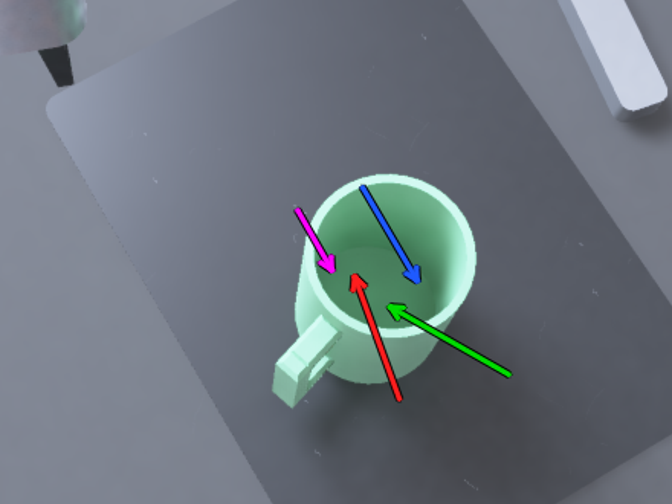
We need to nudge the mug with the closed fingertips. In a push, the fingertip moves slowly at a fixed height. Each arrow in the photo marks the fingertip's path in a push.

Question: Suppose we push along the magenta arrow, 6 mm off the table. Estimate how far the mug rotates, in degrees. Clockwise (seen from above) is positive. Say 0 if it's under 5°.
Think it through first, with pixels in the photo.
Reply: The push goes from [297, 210] to [331, 270].
In the photo, it goes mostly down.
The center of mass is at [367, 299]. Projected to the push's height, it's at [360, 318].
The push's line passes through the center of mass.
Pushing down, through the center of mass, slides it with almost no turn.
Answer: 0
